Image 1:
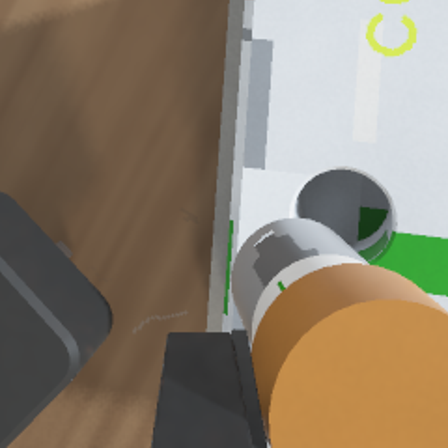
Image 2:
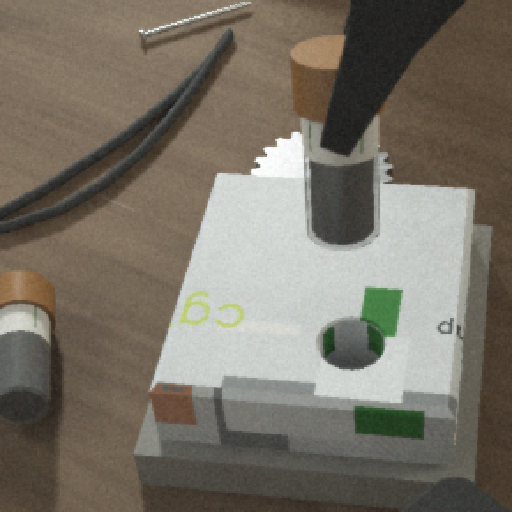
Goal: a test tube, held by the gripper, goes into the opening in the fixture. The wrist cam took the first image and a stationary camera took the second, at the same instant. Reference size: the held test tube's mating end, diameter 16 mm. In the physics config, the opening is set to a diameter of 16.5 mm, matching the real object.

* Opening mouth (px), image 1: (342, 218)
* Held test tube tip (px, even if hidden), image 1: (293, 280)
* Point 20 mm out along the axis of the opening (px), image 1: (340, 246)
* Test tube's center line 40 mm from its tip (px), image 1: (382, 411)
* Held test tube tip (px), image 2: (343, 234)
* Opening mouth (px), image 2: (351, 342)
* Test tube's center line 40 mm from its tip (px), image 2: (337, 61)
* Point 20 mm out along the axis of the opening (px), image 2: (349, 286)
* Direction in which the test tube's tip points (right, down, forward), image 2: [0.04, 0.86, 0.51]
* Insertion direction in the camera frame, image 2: [0.04, 0.71, 0.70]
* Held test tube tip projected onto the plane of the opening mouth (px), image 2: (348, 359)
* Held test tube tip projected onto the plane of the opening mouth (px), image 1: (310, 214)
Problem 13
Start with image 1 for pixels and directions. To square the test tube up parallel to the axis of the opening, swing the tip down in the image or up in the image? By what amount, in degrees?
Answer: Up, 1°
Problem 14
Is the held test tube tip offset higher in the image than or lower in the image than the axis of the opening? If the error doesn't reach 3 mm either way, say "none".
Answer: none
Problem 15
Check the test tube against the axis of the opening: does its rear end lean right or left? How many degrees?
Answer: Right, 14°
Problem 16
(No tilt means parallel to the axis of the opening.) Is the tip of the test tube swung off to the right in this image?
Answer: No.
